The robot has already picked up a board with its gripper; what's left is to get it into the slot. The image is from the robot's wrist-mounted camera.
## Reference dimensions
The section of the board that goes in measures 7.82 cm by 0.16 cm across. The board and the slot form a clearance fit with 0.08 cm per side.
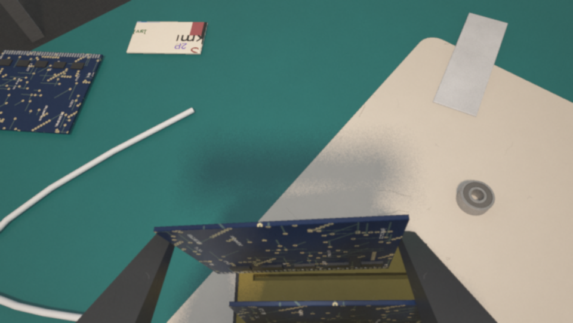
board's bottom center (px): x=300, y=269
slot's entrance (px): x=334, y=276
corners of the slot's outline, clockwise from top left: x=253, y=274, x=416, y=272, x=417, y=279, x=253, y=280
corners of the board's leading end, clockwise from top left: x=222, y=270, x=383, y=265, x=384, y=268, x=221, y=274
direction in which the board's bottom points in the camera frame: [0.14, 0.45, 0.88]
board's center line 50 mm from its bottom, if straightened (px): x=298, y=234
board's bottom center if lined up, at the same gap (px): x=336, y=269
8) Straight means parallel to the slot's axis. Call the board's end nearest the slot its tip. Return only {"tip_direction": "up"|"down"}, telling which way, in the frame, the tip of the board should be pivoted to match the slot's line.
{"tip_direction": "down"}
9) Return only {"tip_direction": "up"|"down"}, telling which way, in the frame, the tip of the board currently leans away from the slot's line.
{"tip_direction": "up"}
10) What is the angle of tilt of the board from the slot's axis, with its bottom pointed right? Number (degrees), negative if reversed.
5
